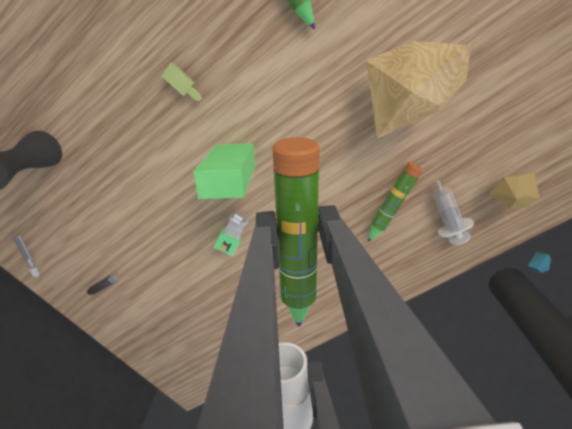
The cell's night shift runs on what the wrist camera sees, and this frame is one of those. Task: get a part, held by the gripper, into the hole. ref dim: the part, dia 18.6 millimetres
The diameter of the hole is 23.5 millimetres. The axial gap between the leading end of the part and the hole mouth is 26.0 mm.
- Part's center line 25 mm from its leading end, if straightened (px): (296, 290)
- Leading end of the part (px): (298, 325)
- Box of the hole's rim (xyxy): [263, 344, 303, 380]
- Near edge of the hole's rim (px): (284, 380)
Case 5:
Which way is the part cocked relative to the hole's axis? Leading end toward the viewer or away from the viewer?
Away
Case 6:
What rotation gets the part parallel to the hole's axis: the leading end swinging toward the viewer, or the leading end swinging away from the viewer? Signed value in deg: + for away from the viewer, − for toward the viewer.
-2
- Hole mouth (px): (283, 361)
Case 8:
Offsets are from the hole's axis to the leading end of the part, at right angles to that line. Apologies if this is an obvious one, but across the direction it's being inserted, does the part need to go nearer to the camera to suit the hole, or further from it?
nearer
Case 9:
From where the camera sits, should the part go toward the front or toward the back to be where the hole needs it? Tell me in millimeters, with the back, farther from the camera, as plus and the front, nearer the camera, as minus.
-1.8 mm
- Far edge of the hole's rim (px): (282, 345)
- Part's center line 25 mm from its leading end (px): (298, 291)
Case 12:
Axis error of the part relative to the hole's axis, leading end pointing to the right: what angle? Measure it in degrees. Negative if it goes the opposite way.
-2
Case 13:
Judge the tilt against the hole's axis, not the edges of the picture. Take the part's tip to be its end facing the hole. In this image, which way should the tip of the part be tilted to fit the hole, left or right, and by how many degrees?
Right, 2 degrees
